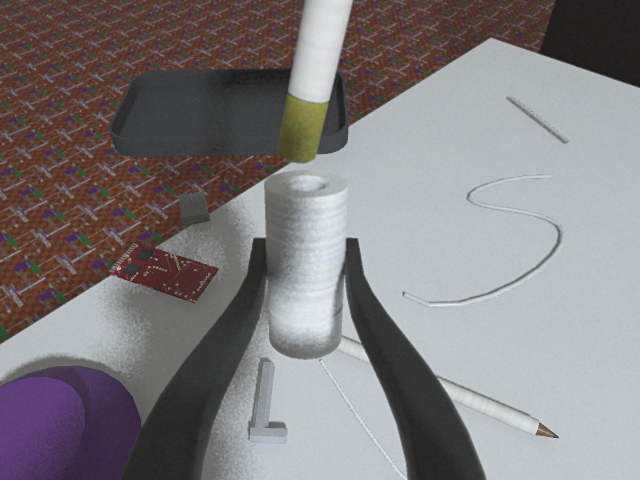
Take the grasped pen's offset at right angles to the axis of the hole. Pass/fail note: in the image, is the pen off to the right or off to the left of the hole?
Off to the left

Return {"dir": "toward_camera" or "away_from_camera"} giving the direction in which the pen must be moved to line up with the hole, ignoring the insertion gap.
{"dir": "away_from_camera"}

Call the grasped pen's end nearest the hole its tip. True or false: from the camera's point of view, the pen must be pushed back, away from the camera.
True

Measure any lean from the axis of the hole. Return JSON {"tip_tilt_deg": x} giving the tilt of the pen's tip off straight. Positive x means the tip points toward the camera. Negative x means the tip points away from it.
{"tip_tilt_deg": -9}

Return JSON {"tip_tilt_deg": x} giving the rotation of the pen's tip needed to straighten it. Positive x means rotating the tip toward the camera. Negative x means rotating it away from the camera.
{"tip_tilt_deg": 9}

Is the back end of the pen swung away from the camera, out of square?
No

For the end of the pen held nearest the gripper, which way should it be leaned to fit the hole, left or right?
left
